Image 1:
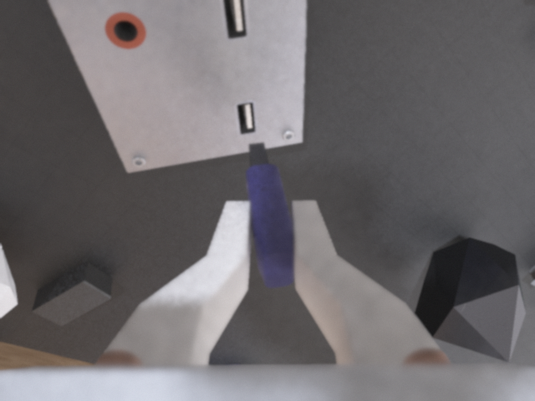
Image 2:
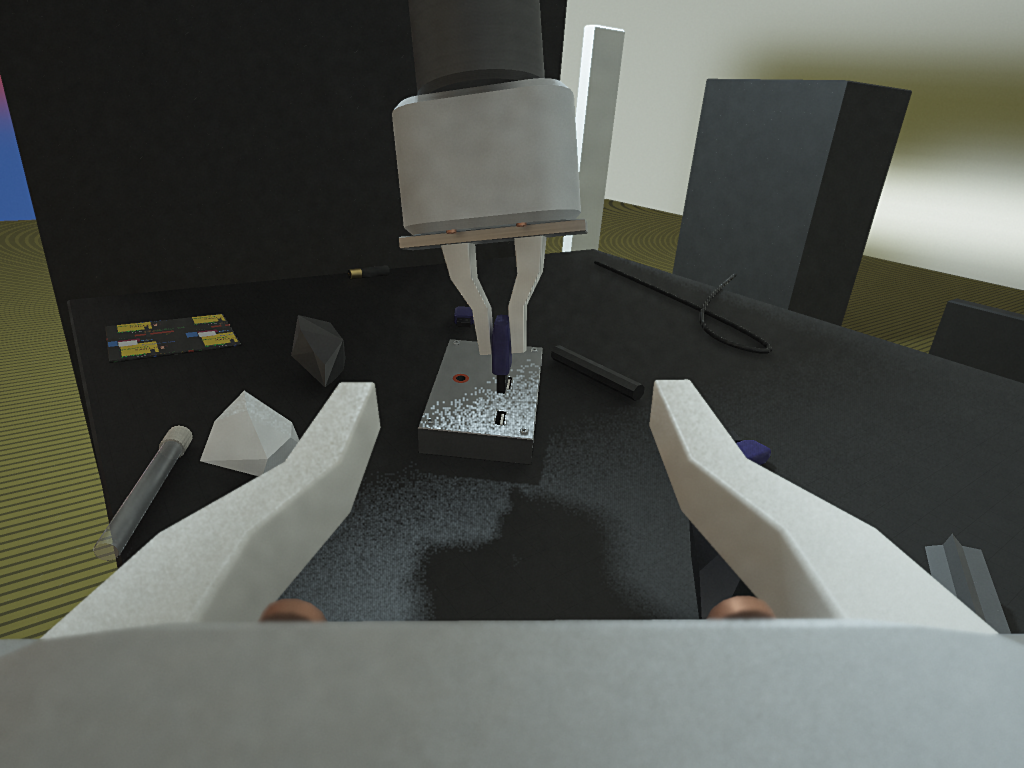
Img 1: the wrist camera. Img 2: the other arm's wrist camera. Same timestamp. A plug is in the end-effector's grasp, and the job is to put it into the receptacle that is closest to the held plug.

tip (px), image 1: x=257, y=158
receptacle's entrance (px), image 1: x=246, y=118
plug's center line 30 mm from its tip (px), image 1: x=272, y=238
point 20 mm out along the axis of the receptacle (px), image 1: x=257, y=163
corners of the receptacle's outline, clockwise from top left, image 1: x=236, y=104, x=252, y=101, x=255, y=132, x=240, y=134
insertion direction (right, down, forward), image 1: [-0.20, -0.77, 0.61]
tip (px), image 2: x=502, y=388
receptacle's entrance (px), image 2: x=500, y=417
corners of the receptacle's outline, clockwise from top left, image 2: x=497, y=410, x=506, y=411, x=503, y=425, x=494, y=424
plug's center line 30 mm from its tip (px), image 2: x=502, y=337
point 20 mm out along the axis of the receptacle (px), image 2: x=502, y=388
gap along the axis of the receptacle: 19.2 mm
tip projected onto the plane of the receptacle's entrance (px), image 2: x=500, y=416
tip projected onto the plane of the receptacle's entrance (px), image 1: x=246, y=116
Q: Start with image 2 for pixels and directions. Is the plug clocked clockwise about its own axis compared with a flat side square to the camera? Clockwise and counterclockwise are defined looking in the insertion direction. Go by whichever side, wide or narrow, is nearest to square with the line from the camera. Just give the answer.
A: yes
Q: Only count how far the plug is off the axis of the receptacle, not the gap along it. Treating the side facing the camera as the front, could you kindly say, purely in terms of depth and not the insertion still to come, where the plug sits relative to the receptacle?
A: Behind it
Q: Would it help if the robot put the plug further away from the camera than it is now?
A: No
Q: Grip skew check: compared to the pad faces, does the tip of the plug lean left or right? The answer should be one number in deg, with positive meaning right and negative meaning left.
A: -8
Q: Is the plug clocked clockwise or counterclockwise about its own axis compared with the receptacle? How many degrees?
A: clockwise, 2 deg
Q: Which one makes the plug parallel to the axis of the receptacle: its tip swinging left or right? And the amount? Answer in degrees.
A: left, 2 deg
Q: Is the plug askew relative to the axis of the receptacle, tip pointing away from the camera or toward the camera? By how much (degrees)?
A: toward, 6 deg
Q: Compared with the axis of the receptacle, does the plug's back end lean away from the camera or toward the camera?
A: away
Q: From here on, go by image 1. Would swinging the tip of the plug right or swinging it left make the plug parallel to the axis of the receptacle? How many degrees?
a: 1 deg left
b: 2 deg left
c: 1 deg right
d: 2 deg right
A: b
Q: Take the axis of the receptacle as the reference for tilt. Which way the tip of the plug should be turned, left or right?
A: It should be turned to the left.
